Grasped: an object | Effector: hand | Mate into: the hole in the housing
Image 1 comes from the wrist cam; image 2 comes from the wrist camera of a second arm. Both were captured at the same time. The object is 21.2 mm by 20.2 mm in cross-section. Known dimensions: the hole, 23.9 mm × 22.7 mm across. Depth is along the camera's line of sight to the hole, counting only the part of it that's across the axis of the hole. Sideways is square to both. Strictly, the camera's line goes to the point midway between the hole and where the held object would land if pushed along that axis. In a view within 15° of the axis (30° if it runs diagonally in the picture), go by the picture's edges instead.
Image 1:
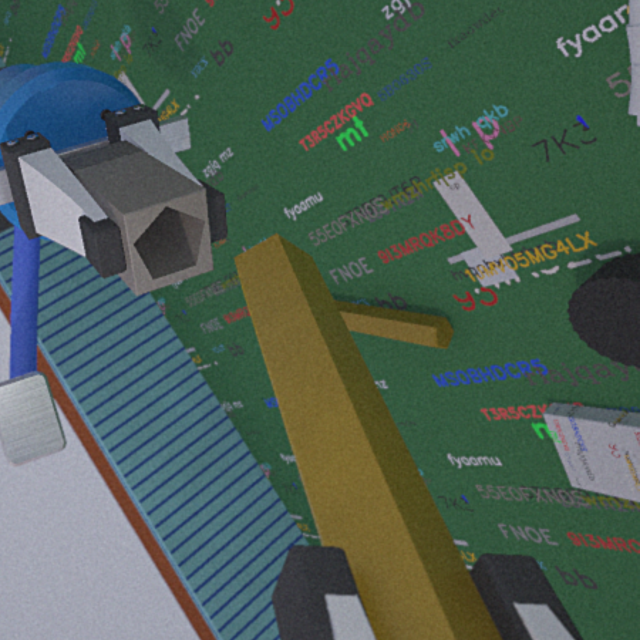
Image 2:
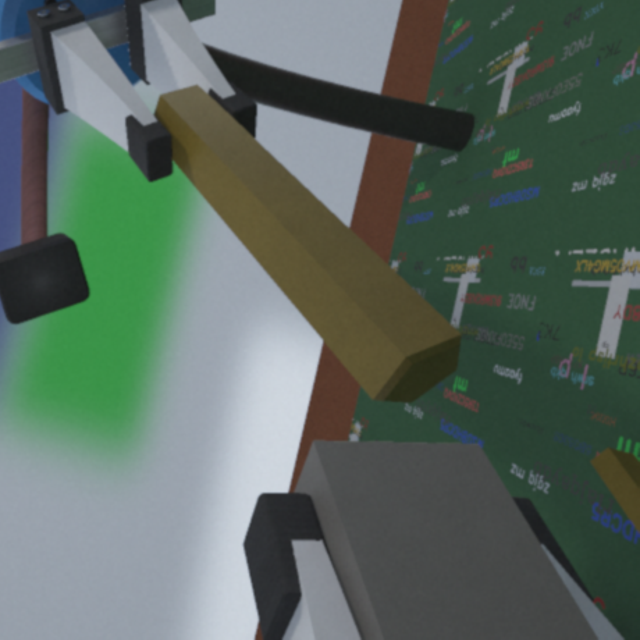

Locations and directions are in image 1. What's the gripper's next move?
Swing the object's rear end 20 degrees up in the image and 9 degrees farther from the camera, pivoting on its tip. Roll it 8 degrees counterclockwise, as seen from its rear end. Shift the object 1.25 cm down in the image and 1.47 cm closer to the camera. Then slide it straight in.
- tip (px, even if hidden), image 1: (270, 265)
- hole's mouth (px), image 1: (171, 243)
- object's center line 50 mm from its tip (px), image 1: (321, 395)
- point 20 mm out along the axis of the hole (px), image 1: (202, 270)
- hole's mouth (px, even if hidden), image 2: (370, 491)
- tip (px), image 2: (424, 377)
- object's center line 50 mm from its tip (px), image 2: (281, 224)
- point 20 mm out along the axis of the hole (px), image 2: (332, 399)
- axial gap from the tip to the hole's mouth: 2.33 cm
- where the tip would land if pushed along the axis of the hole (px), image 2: (486, 482)
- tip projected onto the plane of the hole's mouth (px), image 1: (227, 235)
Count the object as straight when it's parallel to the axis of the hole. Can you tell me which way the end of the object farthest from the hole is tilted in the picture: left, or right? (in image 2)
Left
